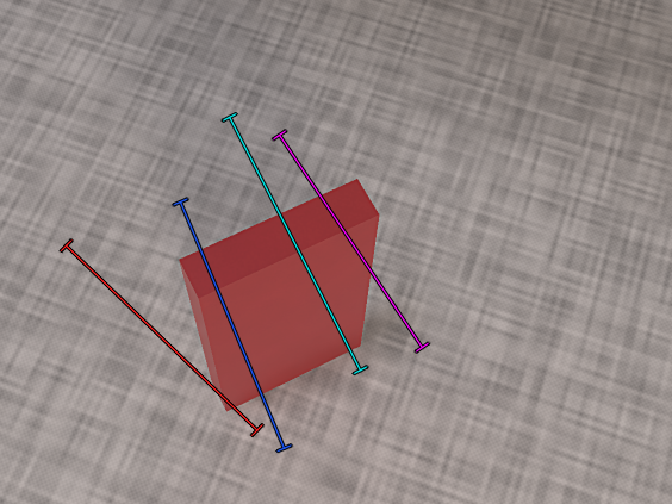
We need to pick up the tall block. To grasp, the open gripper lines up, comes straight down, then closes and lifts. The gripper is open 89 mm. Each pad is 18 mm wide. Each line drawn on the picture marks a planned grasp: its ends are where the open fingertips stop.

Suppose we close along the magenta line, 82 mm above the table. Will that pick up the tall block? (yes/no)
yes
